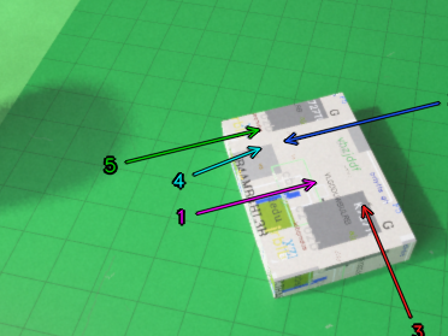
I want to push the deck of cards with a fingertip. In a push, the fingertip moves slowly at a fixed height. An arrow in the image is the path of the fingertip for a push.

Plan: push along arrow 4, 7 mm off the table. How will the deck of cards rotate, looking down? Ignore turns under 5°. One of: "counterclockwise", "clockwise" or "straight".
clockwise
